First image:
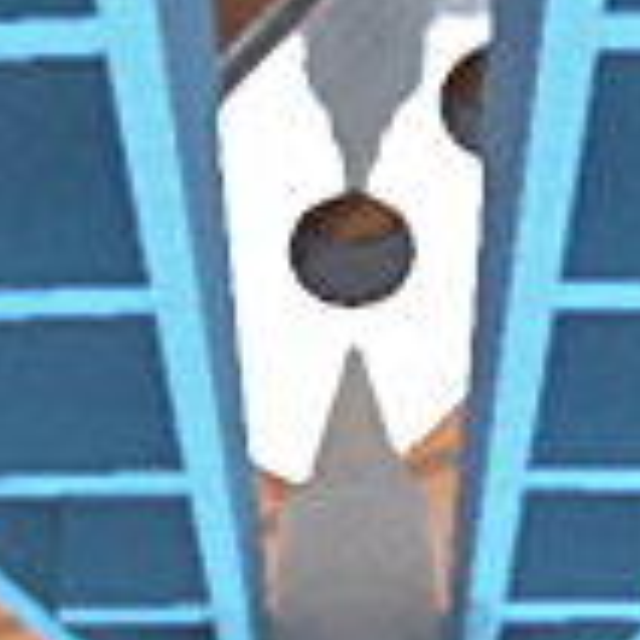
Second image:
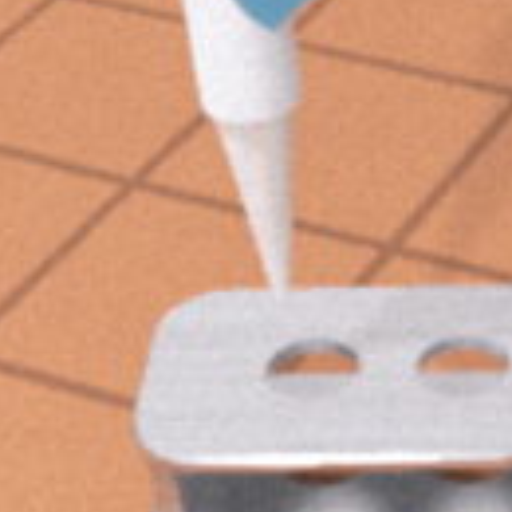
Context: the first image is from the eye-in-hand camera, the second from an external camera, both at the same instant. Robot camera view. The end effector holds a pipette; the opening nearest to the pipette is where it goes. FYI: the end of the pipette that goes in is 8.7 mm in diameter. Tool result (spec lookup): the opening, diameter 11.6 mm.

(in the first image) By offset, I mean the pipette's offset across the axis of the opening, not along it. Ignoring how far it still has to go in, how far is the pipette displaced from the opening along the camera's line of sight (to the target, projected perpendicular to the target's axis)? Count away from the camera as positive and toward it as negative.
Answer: +2.7 mm

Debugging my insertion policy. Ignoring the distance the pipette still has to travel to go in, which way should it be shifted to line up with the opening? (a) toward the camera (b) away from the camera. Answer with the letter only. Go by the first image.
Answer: a
